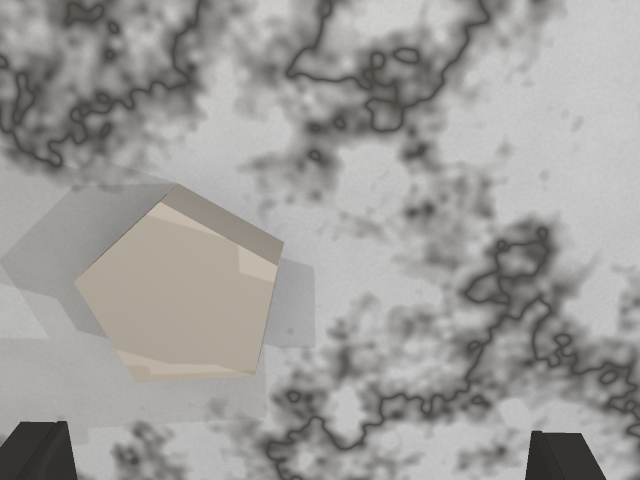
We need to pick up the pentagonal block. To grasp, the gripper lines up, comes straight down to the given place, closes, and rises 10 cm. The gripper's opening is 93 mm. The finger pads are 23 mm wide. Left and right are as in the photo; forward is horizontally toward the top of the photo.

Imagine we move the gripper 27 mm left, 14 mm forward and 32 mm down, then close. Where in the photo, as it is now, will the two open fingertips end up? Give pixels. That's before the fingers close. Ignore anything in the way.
[14, 331] and [383, 336]

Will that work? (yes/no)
yes
